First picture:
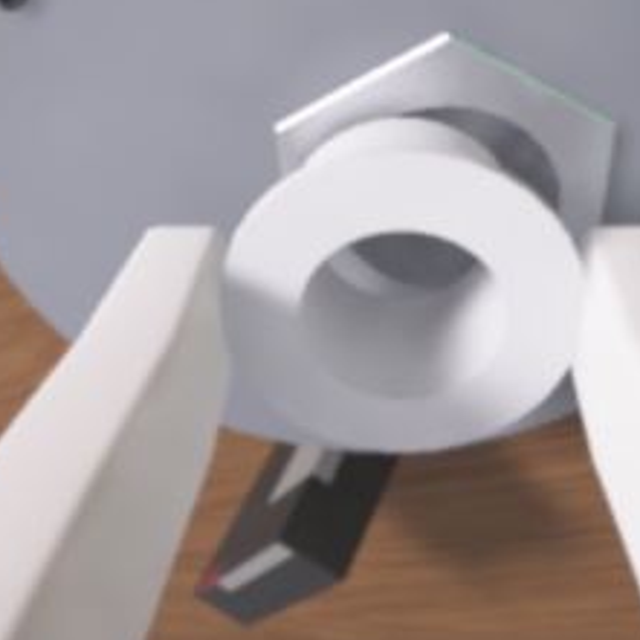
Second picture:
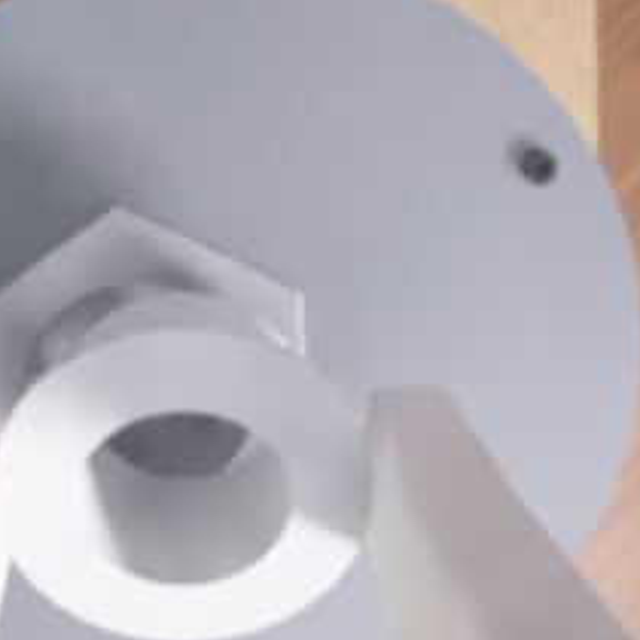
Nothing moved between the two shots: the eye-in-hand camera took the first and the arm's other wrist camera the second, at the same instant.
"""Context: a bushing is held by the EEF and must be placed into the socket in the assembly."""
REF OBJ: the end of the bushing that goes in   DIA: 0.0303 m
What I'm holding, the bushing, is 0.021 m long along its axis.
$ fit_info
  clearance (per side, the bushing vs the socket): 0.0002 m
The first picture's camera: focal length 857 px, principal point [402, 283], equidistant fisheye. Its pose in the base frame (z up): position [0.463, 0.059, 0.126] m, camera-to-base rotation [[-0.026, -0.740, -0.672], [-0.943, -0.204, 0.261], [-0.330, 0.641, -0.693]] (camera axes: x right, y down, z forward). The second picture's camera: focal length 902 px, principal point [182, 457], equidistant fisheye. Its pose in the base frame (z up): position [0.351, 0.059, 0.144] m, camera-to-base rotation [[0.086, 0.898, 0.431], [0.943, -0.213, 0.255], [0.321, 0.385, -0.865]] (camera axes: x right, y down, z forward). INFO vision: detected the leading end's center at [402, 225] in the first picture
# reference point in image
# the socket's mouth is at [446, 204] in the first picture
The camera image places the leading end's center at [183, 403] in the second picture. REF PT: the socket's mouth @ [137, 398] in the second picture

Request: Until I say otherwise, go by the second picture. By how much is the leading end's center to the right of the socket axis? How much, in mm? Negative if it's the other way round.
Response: 5.8

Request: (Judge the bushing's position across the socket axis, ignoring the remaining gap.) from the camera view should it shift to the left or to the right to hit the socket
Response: to the left

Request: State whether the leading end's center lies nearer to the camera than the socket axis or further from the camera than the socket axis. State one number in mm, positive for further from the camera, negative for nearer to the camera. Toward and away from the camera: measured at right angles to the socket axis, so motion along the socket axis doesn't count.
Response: -1.1

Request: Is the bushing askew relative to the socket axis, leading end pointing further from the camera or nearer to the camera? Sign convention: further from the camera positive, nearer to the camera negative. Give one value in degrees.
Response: -8

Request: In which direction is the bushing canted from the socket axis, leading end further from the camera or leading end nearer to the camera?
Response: nearer
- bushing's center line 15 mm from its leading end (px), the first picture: [402, 289]
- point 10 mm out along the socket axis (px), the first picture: [448, 253]
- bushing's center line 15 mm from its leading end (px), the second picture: [183, 472]
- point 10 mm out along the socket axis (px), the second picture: [134, 429]
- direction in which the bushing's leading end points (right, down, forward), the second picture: [0.00, -0.56, 0.83]
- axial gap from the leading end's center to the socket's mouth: 3.9 mm
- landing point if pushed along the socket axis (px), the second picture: [183, 392]
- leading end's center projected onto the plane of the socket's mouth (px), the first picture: [402, 207]
